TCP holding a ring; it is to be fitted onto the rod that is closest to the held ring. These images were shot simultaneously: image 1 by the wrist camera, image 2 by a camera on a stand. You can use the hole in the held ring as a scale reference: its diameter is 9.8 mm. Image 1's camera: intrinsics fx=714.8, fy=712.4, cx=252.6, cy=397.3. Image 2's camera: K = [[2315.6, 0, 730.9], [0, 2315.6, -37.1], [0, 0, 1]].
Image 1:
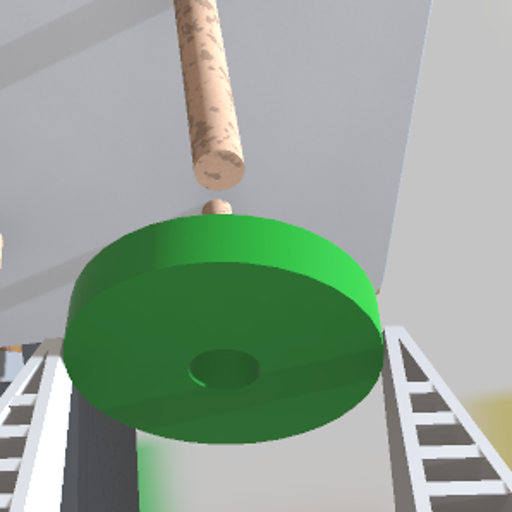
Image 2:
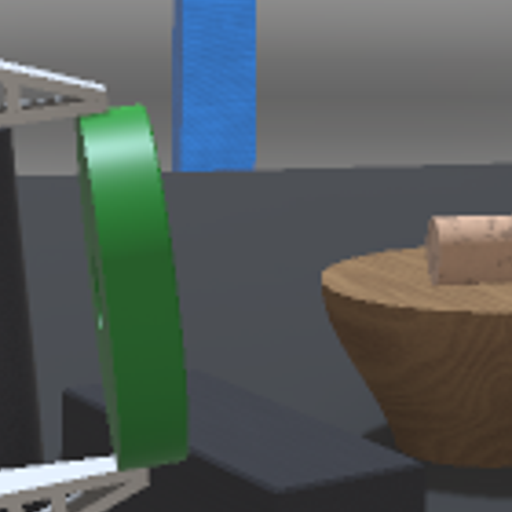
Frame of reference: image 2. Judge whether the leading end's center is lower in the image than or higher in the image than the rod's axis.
Lower

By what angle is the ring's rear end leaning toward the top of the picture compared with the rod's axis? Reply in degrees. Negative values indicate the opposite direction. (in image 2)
-6

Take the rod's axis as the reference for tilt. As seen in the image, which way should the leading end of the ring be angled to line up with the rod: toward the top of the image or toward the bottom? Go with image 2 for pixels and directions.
bottom

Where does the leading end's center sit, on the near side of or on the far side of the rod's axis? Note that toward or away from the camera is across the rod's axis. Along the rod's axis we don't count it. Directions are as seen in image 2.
Far side

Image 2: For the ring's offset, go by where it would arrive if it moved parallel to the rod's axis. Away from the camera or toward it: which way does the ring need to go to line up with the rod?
toward
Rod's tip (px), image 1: [219, 170]
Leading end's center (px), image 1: [225, 325]
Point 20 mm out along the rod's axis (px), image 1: [232, 260]
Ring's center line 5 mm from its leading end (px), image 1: [224, 354]
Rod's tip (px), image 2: [433, 251]
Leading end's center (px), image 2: [163, 281]
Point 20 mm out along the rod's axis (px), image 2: [269, 258]
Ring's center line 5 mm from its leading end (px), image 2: [120, 287]
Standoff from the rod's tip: 32.4 mm
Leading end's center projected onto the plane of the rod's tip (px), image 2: [432, 270]
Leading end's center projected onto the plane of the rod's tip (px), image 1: [204, 170]

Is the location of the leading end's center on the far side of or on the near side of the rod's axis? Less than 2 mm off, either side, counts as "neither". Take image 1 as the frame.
neither
